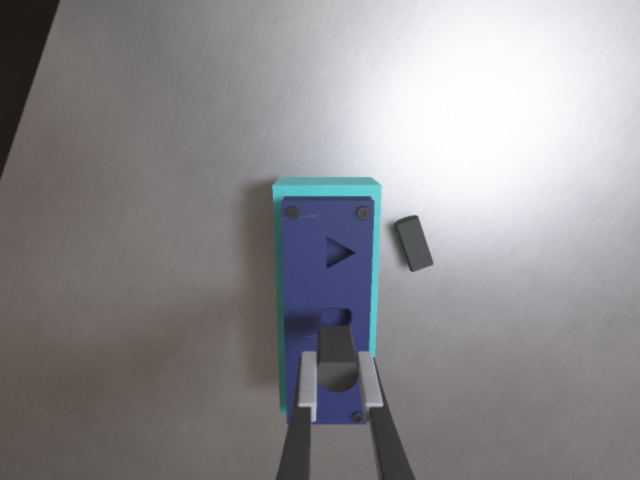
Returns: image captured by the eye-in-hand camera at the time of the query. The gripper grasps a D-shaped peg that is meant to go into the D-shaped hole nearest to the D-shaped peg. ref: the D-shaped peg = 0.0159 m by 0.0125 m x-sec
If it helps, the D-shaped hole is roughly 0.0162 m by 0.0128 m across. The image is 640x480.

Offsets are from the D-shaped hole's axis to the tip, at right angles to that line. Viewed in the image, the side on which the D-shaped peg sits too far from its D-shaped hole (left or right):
Left
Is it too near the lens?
Yes
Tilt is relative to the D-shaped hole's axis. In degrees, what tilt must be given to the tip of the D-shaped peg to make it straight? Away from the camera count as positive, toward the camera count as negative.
-4°
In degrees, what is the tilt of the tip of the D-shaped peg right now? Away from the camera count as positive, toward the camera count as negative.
+4°
